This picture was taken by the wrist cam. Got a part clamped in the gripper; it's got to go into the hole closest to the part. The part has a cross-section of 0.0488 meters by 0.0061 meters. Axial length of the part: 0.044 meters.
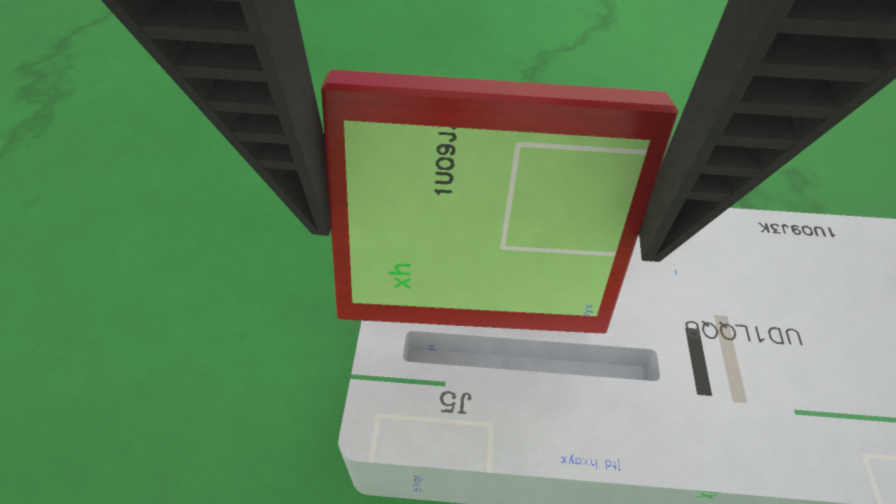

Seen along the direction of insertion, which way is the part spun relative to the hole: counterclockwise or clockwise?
It's spun counterclockwise.
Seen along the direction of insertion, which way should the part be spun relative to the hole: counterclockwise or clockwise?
It should be spun clockwise.
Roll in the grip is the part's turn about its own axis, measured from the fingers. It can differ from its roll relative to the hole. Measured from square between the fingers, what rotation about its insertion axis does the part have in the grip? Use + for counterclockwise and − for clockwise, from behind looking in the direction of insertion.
5°
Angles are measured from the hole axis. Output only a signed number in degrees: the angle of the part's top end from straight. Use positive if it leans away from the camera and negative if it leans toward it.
15
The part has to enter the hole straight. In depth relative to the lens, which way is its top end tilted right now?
Away from the lens
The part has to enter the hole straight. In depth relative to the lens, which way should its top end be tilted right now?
Toward the lens
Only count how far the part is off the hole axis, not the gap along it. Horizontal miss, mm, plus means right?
-12 mm
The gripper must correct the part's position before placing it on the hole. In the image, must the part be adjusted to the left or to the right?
To the right
